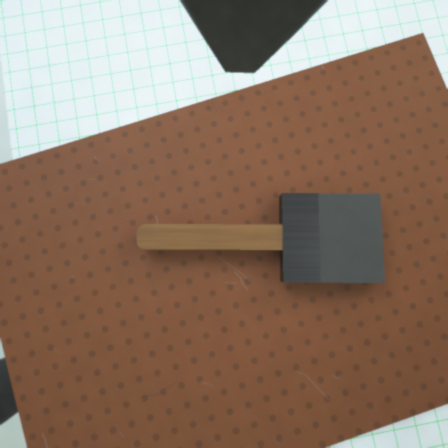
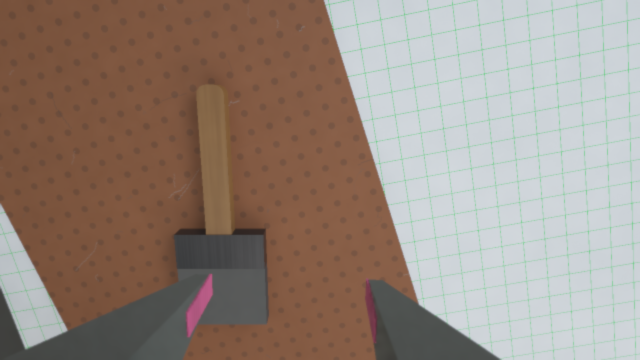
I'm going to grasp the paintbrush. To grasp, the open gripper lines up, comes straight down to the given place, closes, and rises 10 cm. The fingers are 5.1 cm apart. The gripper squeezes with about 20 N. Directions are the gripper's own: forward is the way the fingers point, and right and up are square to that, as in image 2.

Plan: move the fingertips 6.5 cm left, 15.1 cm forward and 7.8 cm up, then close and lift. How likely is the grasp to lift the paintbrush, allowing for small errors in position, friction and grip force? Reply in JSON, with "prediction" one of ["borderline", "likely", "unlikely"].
{"prediction": "unlikely"}
